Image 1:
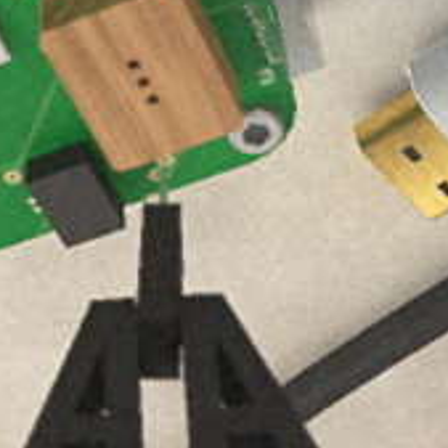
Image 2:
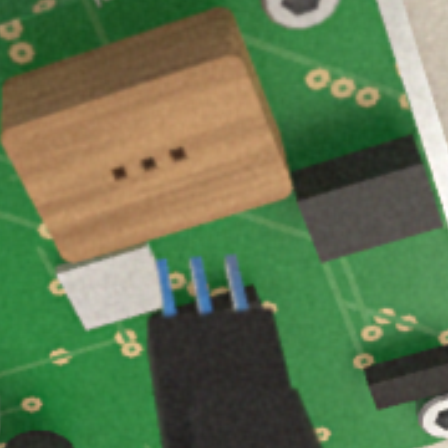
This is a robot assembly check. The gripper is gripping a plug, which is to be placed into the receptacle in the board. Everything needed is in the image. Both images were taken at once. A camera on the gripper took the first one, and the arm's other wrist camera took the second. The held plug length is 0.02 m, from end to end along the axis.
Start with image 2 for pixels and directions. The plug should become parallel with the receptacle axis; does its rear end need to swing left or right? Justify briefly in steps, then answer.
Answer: Leading end at (195, 260)
10 mm back along its center line: (216, 369)
If it were straight, that would be at (208, 360)
The difference has a component of 7.2 px right
At about 14.92 px/mm, that's 7.2 / 14.92 = 0.5 mm
Its rear end leans asin(0.5 / 10) = 3° that way, so its leading end points left
Answer: Left
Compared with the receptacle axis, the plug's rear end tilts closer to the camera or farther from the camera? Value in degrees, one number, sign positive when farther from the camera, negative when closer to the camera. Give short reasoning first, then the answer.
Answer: If it were straight, the plug would be seen about 42° from end-on
It's seen about 48° from end-on
Its rear end leans 48 - 42 = 6° farther from the camera, so its leading end points closer to the camera
Answer: 6
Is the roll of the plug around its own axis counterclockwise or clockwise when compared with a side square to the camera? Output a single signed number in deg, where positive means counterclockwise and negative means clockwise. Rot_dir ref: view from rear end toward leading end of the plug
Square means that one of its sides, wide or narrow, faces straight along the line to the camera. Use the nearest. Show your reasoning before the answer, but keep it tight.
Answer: Across its leading end, its midline runs from (155, 263) to (235, 257)
Square to the camera, that would run from (156, 268) to (235, 253)
So it's rolled about 10° clockwise
Answer: -10
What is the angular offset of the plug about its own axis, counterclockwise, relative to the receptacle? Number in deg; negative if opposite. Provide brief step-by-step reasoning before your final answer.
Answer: Across its leading end, its midline runs from (155, 263) to (235, 257)
Matched to the receptacle, that would run from (157, 272) to (233, 248)
So it's rolled about 20° clockwise
Answer: -20
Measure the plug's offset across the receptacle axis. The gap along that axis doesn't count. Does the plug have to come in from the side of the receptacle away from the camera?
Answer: No
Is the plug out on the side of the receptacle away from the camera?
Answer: No
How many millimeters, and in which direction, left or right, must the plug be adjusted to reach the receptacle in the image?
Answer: 2.7 mm, left
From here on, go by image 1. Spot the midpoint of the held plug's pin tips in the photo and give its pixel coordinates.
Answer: (166, 186)
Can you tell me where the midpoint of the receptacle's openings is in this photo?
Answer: (143, 82)
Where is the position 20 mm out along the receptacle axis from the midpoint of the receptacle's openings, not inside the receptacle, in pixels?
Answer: (153, 213)
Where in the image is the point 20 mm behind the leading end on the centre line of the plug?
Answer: (157, 347)
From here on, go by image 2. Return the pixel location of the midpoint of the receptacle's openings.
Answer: (148, 164)
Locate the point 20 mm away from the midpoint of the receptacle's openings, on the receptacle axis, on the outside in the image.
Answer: (166, 340)
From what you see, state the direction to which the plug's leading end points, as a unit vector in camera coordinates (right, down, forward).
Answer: [-0.07, -0.65, 0.76]
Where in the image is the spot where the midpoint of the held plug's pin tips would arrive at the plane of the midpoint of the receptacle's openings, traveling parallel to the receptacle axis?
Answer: (180, 149)
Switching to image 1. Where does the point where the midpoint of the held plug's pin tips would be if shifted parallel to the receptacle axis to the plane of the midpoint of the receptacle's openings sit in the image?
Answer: (158, 101)
